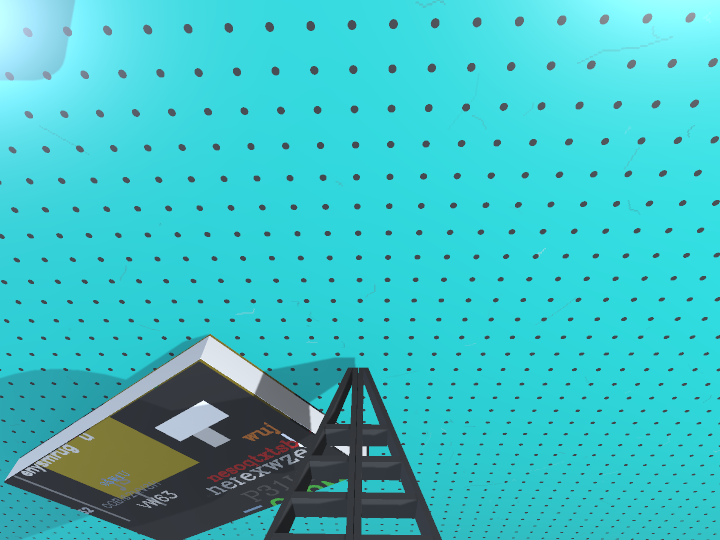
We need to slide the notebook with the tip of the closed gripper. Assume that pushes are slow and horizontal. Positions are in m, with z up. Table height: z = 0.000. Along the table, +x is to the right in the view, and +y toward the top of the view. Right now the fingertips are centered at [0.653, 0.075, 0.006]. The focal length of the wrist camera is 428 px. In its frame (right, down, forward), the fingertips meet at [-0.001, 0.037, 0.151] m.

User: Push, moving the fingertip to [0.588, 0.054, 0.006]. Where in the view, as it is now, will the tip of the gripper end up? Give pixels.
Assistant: [191, 407]

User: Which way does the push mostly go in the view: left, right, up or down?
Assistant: left

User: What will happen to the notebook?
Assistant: It slides, and turns counterclockwise by about 15° (seen from above).
